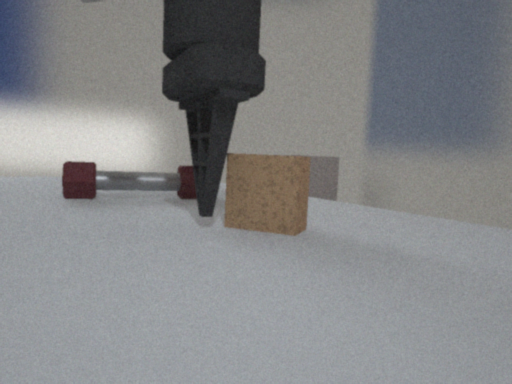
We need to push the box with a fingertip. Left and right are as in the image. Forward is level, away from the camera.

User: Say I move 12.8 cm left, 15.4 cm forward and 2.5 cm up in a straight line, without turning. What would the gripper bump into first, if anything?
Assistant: Nothing
